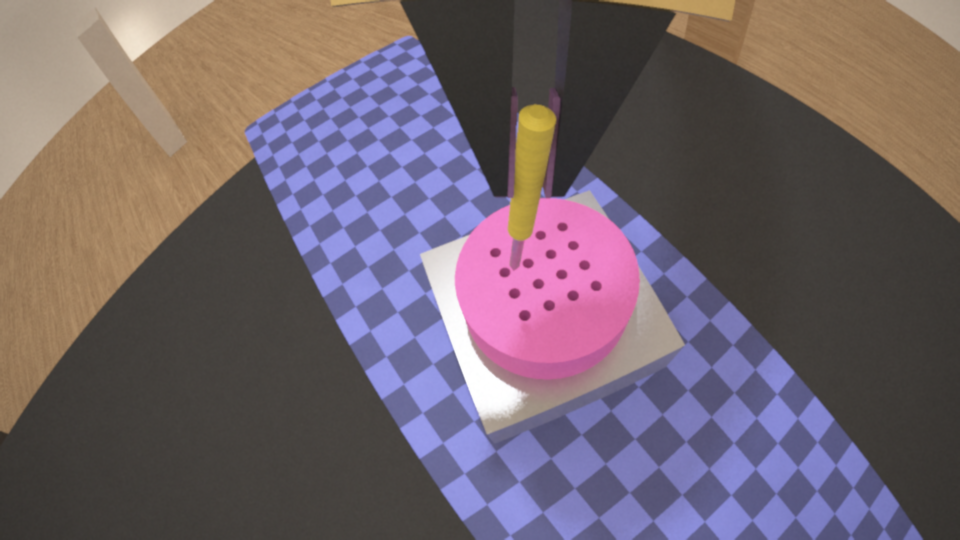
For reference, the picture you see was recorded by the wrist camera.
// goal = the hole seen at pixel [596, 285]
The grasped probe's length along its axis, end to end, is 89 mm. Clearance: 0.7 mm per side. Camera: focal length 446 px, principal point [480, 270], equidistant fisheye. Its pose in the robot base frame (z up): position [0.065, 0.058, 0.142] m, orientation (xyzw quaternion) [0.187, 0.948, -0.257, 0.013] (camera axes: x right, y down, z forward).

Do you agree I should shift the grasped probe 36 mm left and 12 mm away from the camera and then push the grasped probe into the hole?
No. That move goes the wrong way. Tilt the grasped probe's top 7.5 degrees left and 4.6 degrees away from the camera, pivoting on its tip. Move the grasped probe 36 mm right and 12 mm away from the camera. Then slide it straight in.

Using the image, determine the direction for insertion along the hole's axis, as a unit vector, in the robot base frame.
[0.00, 0.00, -1.00]

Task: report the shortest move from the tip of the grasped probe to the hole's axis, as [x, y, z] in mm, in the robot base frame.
[-37.0, 7.2, 0.0]
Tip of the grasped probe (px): [513, 270]
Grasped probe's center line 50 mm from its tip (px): [524, 203]
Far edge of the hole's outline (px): [596, 280]
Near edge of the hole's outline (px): [596, 291]
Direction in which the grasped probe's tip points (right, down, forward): [0.00, 0.40, 0.92]
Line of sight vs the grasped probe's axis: 23.7 degrees
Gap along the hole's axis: 31 mm
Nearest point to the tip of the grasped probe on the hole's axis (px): [604, 251]
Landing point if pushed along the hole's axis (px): [517, 302]
